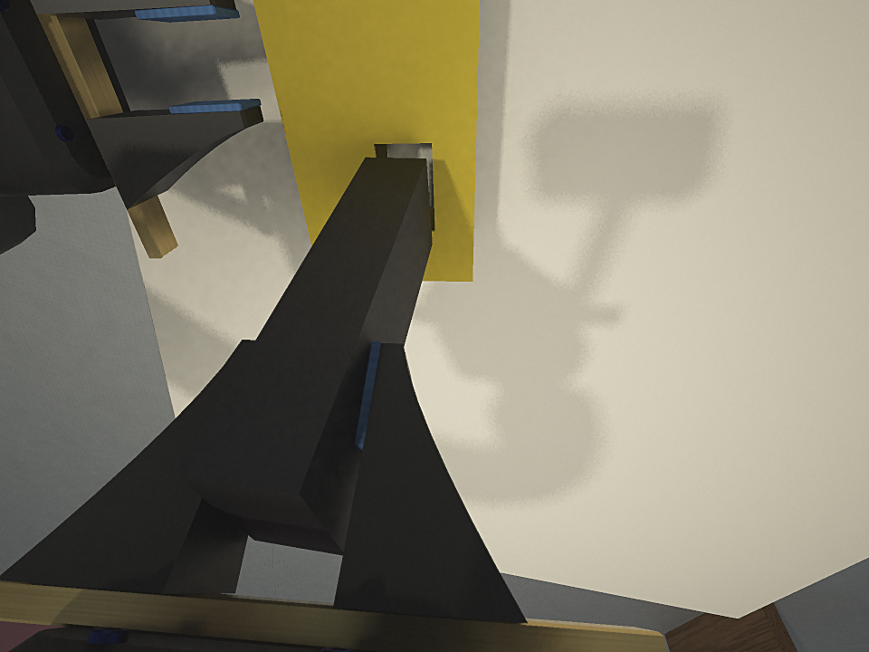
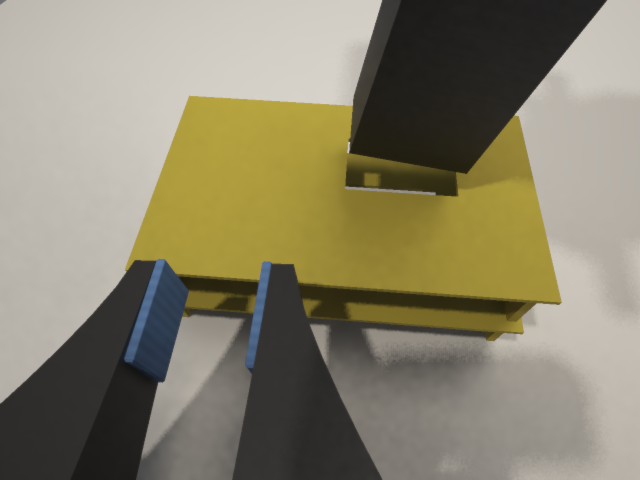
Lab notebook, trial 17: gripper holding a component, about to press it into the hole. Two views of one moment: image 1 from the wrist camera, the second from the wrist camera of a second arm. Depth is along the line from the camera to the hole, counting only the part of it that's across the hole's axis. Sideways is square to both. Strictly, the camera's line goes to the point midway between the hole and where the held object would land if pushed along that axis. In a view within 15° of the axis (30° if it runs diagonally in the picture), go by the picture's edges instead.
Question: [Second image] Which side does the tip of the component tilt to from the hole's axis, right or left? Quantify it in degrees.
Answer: 10° left
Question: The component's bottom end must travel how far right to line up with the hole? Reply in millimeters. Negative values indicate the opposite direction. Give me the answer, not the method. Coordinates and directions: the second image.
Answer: 0.0
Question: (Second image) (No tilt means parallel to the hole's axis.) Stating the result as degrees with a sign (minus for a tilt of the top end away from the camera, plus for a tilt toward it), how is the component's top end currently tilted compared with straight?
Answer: +3°
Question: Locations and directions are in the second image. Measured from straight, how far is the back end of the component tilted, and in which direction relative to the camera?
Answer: 3°, toward the camera
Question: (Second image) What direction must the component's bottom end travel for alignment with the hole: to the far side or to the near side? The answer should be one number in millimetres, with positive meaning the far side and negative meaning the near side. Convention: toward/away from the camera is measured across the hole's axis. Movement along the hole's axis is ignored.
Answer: 0.0
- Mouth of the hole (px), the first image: [406, 190]
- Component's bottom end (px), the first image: [401, 203]
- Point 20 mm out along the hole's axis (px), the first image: [398, 209]
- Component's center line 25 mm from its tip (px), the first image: [385, 243]
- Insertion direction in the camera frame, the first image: [0.08, -0.61, 0.79]
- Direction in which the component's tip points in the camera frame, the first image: [0.16, -0.73, 0.67]
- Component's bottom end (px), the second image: [408, 134]
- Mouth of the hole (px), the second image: [401, 166]
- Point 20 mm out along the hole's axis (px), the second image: [412, 118]
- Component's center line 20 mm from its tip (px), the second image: [435, 82]
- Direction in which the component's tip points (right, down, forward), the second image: [-0.16, 0.42, 0.89]
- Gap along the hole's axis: 14.0 mm
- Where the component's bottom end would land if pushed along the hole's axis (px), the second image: [401, 166]
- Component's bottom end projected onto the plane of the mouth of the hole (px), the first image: [406, 190]
